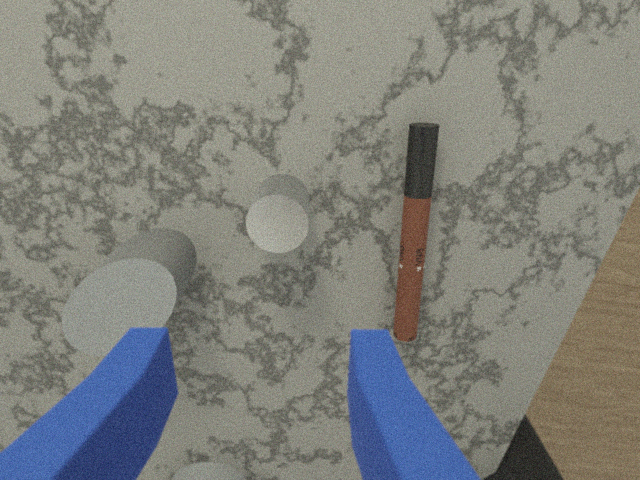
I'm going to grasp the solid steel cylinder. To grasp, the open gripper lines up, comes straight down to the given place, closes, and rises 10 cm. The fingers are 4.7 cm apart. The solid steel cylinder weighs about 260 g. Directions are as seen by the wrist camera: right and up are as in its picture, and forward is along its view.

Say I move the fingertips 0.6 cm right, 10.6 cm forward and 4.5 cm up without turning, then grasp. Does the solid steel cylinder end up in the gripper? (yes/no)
no

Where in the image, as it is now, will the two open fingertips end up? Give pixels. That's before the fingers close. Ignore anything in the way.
(257, 217) and (346, 218)

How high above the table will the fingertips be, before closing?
3.6 cm
